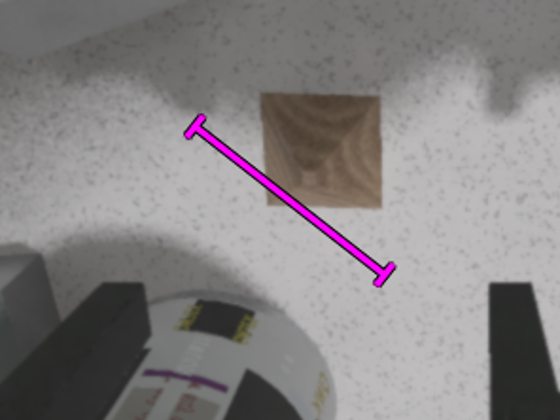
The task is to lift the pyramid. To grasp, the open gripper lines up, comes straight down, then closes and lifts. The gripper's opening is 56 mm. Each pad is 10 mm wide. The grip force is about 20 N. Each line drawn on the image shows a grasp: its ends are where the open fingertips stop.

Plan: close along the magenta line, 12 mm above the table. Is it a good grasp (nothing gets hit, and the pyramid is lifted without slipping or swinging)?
No
